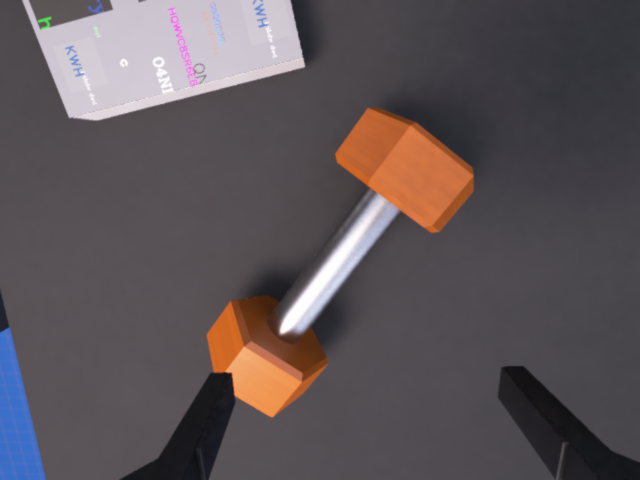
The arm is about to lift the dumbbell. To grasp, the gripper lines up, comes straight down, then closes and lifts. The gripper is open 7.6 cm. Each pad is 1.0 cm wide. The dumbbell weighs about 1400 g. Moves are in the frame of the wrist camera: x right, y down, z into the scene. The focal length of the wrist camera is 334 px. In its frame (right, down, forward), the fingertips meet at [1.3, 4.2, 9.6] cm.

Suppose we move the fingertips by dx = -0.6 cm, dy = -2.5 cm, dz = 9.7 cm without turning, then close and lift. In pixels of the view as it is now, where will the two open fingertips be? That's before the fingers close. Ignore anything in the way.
[266, 269] and [397, 266]

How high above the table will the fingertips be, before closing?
3.3 cm

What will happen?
It slips out of the fingers as they lift.

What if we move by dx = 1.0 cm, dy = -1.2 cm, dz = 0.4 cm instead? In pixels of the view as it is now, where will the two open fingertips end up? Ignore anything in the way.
[269, 341] and [525, 335]

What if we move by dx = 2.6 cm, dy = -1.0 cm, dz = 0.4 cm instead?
[324, 349] and [581, 343]

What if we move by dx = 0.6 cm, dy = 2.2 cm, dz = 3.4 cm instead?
[270, 405] and [466, 401]

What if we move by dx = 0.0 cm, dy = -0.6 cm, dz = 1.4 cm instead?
[243, 348] and [474, 343]

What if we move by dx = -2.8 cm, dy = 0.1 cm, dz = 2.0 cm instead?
[169, 365] and [388, 360]

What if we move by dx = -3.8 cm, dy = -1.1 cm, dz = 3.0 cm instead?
[154, 324] and [355, 319]

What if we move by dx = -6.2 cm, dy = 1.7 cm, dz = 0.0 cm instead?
[18, 446] and [280, 442]
